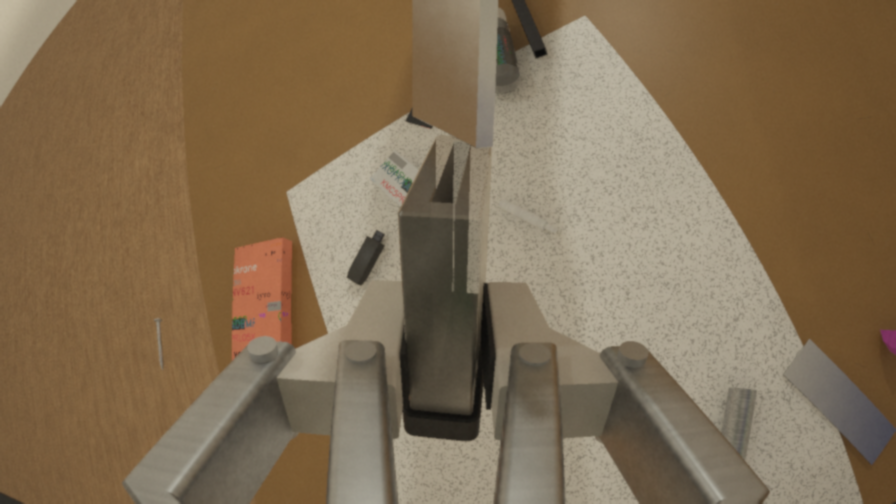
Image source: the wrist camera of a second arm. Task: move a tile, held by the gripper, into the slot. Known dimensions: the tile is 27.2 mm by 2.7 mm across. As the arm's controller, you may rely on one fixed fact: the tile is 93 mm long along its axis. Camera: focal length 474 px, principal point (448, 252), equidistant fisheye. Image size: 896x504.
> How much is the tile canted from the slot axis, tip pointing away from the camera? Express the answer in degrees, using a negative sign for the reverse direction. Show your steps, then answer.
If it were straight, the tile would be seen about 74° from end-on
It's seen about 78° from end-on
Its rear end leans 78 - 74 = 4° further from the camera, so its tip points nearer to the camera
Answer: -4
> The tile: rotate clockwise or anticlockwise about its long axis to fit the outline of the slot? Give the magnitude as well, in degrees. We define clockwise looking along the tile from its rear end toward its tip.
Clockwise, 30 degrees
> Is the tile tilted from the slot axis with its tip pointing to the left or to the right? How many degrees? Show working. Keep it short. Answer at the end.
Tip at (446, 129)
10 mm back along its center line: (447, 69)
If it were straight, that would be at (446, 70)
The difference has a component of 0.7 px to the right
At about 6.28 px/mm, that's 0.7 / 6.28 = 0.1 mm
Its rear end leans asin(0.1 / 10) = 1° that way, so its tip points to the left
Answer: Left, 1 degree
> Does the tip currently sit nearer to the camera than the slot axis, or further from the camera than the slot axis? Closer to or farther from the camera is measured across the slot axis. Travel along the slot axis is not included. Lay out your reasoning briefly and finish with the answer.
Tip at (446, 129), slot at (454, 166)
Gap along the axis ≈ 5.0 mm
Pushed straight in, it lands at (446, 157)
Its miss has a component of 8.7 px further from the camera
Scale that way ≈ 2.05 px/mm
Offset = 8.7 / 2.05 = 4.2 mm
Answer: Further
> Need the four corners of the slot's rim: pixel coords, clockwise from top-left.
(454, 140), (470, 141), (454, 202), (431, 201)
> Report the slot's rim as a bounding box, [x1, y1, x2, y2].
[431, 140, 470, 202]
